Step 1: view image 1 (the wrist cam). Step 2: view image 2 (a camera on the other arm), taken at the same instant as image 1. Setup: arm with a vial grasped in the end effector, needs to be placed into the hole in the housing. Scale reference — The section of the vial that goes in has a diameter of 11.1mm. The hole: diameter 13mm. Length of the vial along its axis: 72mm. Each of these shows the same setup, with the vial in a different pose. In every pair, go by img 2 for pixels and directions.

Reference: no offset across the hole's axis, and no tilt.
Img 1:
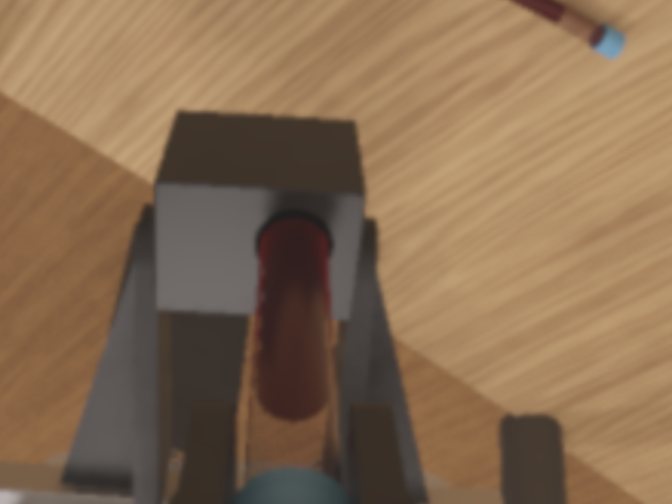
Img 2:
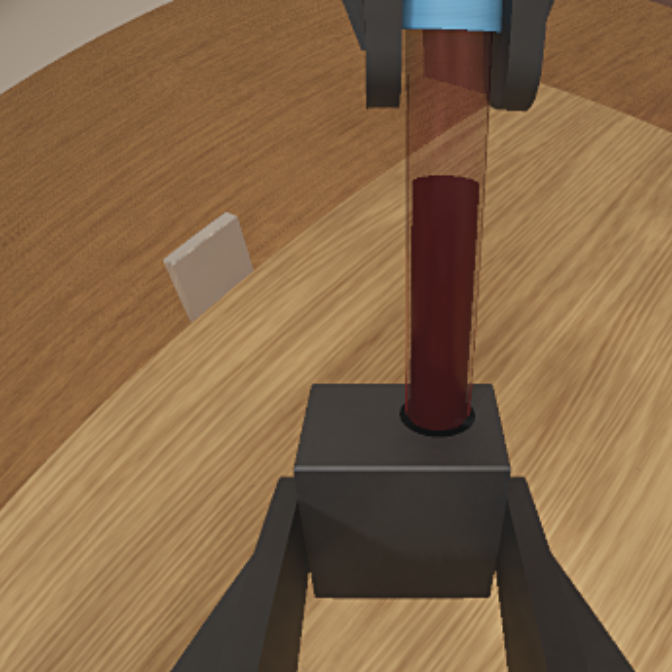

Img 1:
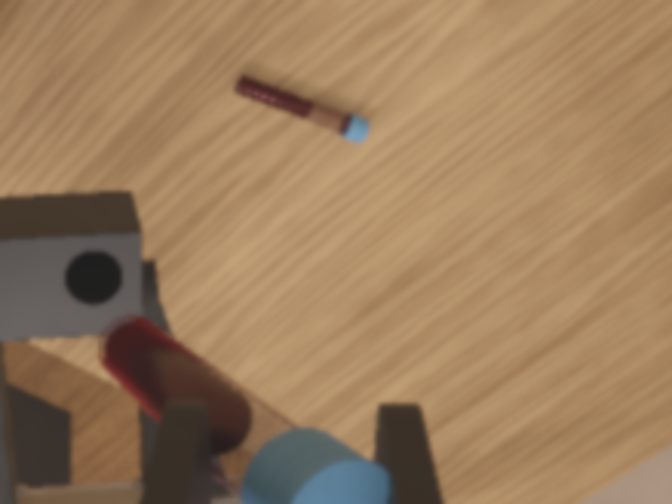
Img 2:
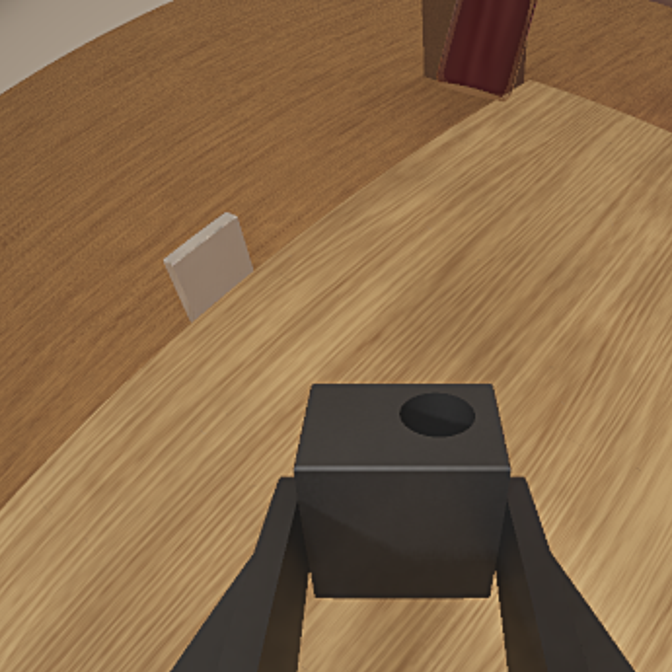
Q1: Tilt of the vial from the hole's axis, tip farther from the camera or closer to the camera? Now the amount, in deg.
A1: closer, 11 deg

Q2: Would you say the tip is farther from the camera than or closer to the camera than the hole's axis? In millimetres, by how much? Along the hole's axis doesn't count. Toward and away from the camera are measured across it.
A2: farther, 8 mm

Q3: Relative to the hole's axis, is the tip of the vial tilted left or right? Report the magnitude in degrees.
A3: left, 12 deg

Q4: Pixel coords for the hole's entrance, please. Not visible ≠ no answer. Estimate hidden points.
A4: (437, 413)

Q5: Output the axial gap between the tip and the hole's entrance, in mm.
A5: 52 mm
